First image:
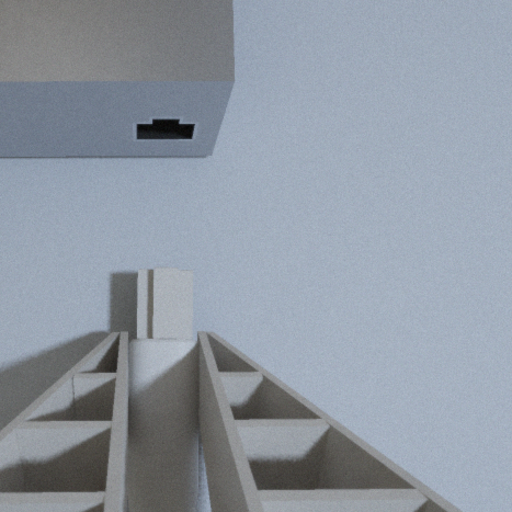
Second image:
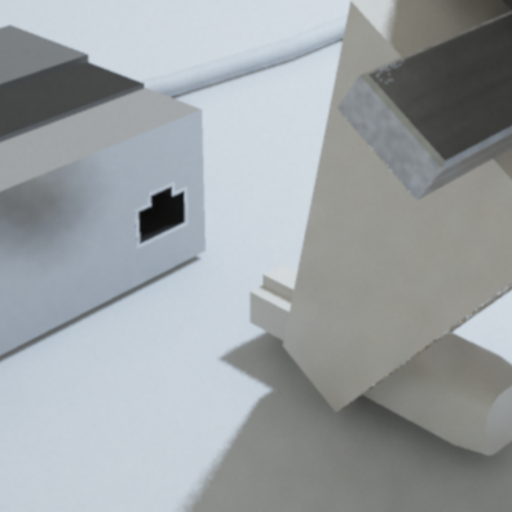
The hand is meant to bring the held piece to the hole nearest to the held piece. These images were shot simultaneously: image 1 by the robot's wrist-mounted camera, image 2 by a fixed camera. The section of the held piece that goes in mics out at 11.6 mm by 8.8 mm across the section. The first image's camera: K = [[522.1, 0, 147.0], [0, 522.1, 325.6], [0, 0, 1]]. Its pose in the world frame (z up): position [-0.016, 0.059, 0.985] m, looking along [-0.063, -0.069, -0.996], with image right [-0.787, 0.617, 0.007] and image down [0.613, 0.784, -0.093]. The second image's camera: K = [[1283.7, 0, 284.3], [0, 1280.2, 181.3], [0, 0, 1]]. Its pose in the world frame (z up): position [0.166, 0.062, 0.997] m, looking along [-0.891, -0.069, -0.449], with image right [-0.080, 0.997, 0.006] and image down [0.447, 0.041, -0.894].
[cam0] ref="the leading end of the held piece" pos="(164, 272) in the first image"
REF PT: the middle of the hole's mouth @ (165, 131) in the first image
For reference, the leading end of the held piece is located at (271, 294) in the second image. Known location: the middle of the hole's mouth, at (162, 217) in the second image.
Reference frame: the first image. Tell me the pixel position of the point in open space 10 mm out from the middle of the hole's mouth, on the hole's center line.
(165, 177)
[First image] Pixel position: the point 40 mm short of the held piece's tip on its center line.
(162, 460)
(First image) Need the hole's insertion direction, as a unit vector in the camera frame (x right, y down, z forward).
[-0.01, -1.00, 0.09]
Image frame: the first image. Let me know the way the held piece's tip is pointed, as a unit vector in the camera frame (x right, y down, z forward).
[0.02, -1.00, 0.09]
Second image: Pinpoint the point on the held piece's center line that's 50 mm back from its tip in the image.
(498, 410)
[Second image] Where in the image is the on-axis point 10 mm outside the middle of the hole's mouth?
(198, 234)
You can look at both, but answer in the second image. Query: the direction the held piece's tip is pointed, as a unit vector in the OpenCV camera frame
[-0.72, -0.31, 0.61]
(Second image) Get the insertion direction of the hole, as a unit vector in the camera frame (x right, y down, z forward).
[-0.74, -0.31, 0.60]
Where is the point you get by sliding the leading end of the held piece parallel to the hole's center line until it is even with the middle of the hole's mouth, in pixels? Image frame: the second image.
(162, 241)
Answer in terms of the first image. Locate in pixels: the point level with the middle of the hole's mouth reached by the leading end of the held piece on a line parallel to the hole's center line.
(163, 143)
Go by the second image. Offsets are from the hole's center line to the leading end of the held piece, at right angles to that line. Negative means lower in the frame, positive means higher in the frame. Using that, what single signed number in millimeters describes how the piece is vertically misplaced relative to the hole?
-4.3 mm
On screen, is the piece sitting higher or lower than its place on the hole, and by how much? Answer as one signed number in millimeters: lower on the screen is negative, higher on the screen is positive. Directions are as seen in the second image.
-4.3 mm
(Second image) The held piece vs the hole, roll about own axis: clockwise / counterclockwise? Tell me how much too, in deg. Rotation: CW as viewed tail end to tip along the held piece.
0 degrees
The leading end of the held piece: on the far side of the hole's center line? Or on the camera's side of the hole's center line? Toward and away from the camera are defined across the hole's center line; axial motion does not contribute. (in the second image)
far side
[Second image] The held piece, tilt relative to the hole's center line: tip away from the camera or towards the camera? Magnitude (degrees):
away, 1 degree
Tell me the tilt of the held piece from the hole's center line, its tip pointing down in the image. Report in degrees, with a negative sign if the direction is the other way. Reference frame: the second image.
-1
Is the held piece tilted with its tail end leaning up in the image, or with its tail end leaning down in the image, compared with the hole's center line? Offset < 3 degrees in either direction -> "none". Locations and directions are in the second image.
none
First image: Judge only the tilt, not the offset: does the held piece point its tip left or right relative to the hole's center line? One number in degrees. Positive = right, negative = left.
1
